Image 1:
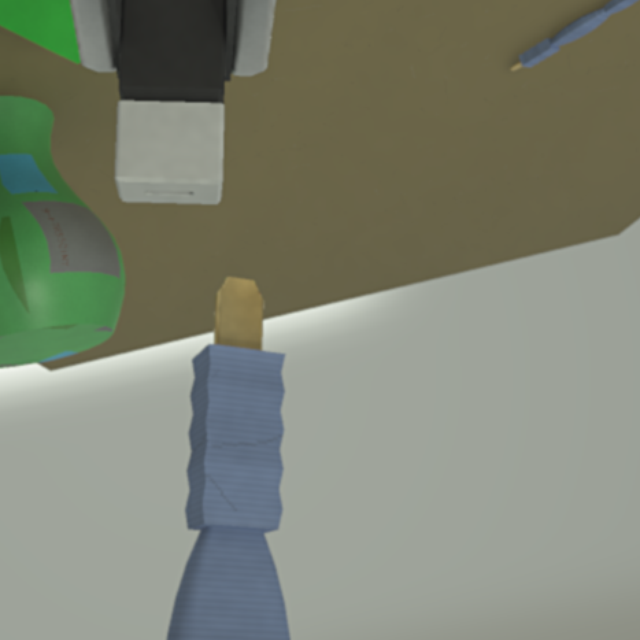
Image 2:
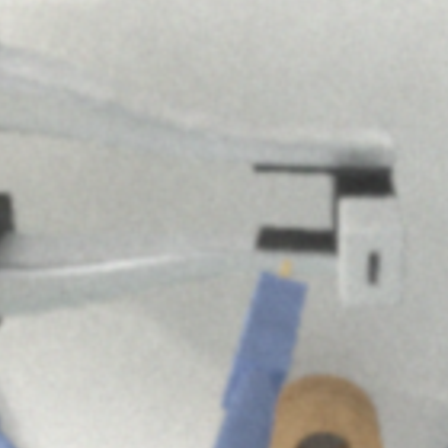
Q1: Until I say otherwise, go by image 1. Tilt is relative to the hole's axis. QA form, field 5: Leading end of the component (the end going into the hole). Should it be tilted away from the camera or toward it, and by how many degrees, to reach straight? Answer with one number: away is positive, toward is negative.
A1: -9°
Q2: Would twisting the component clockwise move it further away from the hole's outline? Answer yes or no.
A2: Yes
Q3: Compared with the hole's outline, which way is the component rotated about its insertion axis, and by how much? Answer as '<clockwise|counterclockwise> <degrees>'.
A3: clockwise 17
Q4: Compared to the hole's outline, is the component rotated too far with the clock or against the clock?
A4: with
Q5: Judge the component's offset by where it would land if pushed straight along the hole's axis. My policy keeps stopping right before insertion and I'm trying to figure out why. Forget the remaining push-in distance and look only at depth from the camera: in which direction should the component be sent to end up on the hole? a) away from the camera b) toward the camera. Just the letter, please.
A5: a
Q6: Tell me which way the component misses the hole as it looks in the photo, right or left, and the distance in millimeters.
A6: Right, 7 millimeters
